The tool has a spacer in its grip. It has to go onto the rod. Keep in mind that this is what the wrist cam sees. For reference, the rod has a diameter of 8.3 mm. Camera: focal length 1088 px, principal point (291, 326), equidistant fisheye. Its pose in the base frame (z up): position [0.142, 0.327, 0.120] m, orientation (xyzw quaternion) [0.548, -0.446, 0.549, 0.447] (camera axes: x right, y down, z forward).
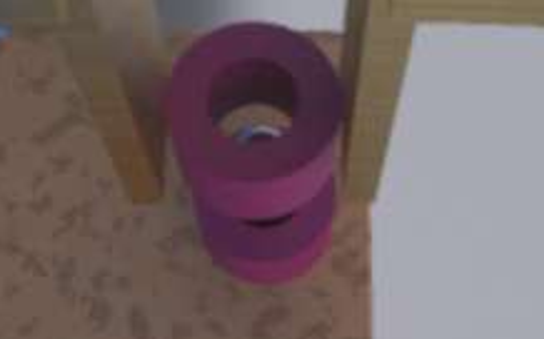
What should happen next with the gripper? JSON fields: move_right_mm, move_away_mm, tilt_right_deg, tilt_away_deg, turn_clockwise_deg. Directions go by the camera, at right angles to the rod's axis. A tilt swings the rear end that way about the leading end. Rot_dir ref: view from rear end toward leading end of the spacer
{"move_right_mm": 0.7, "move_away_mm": -0.8, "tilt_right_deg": 0, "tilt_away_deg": 0, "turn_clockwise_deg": 0}
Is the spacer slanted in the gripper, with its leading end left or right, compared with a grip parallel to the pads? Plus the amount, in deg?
0°
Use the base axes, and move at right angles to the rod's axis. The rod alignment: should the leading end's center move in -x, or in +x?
-x
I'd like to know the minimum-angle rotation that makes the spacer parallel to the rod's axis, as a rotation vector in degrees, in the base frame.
[0, 0, 0]
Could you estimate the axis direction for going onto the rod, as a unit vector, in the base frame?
[0.00, -1.00, 0.00]
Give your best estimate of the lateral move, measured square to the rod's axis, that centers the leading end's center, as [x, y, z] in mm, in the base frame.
[-0.7, 0.0, 0.7]
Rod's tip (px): (261, 150)
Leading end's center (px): (256, 143)
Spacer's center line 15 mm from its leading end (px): (252, 101)
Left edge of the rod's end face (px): (239, 152)
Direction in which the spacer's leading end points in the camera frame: [0.00, 0.20, 0.98]
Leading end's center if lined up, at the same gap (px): (261, 148)
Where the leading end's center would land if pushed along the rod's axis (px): (256, 146)
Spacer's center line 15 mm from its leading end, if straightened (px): (252, 101)
